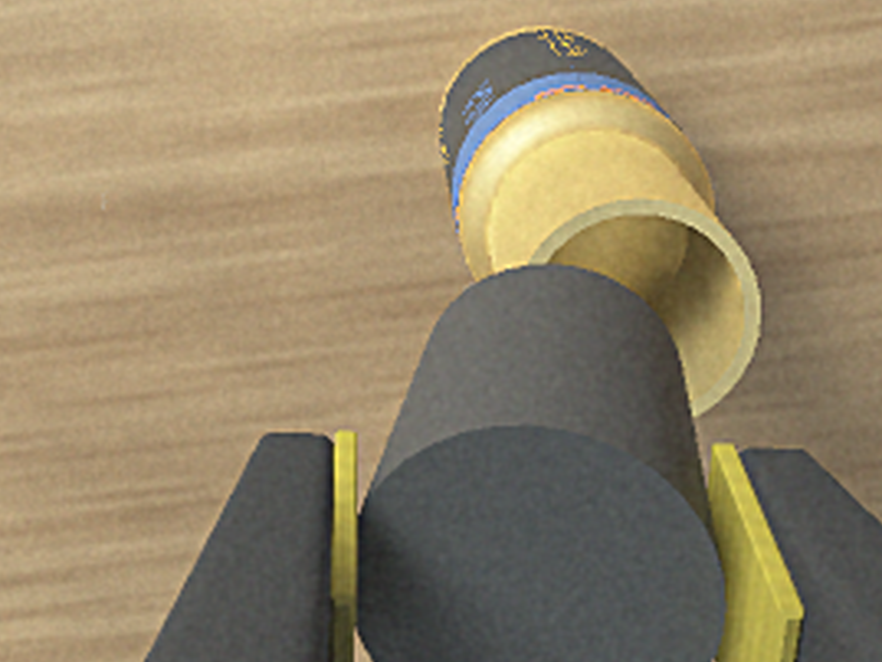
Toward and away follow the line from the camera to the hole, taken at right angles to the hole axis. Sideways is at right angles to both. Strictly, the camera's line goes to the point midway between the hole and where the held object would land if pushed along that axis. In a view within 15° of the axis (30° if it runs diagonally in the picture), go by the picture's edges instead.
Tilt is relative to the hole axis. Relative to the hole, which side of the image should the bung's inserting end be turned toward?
Left
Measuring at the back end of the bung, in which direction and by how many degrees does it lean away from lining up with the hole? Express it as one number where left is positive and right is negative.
+10°
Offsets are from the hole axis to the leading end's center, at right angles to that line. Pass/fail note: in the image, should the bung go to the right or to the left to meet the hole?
To the right
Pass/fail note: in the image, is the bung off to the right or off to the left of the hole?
Off to the left
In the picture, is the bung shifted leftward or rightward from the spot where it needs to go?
It's shifted leftward.
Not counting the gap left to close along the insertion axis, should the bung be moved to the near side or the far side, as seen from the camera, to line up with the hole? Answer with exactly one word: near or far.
far
